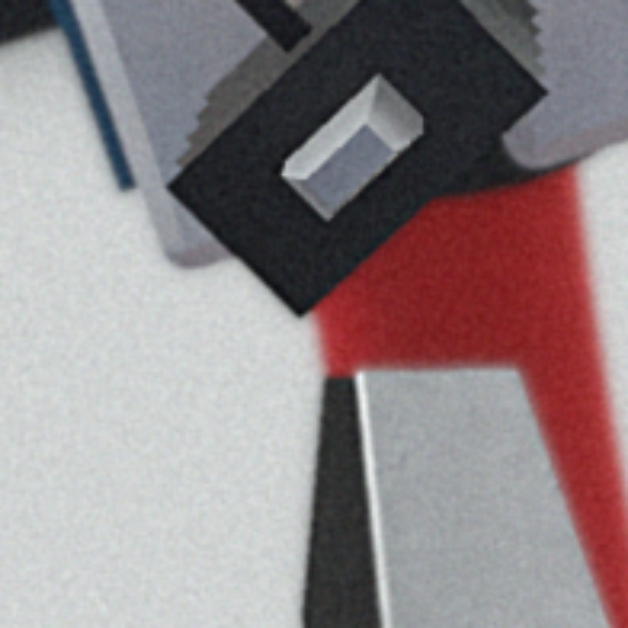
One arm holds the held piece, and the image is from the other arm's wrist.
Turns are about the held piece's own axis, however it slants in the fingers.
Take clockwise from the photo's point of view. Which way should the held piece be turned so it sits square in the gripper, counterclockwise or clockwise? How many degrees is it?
26° clockwise

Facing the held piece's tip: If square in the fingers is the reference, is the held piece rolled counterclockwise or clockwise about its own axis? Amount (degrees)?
26° counterclockwise

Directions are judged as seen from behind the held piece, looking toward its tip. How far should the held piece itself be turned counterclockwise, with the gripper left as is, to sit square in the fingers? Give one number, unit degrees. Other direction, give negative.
26

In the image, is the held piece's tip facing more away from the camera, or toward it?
toward

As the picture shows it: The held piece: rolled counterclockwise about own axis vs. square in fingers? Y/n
yes
